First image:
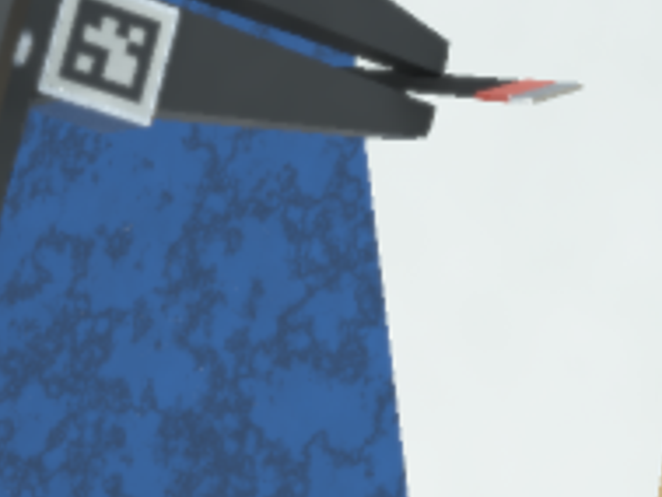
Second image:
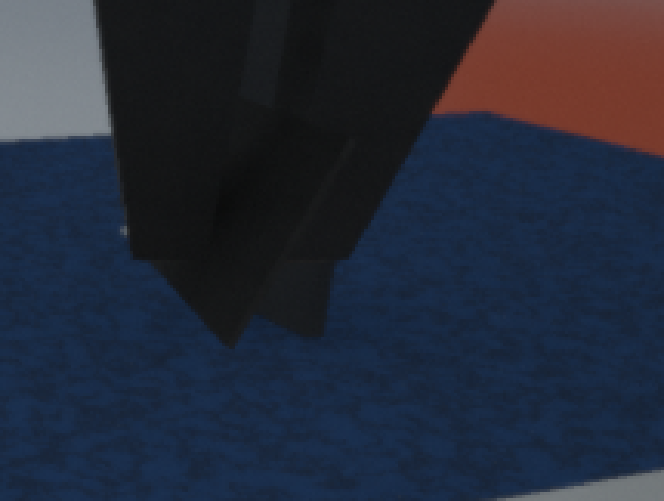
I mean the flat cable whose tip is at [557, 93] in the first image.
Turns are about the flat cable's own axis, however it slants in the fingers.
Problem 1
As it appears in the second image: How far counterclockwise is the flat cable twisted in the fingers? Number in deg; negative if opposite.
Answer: -27

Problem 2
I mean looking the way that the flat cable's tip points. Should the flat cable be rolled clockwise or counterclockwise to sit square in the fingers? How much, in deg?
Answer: Counterclockwise, 27°

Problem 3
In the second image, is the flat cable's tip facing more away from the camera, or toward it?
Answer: Away
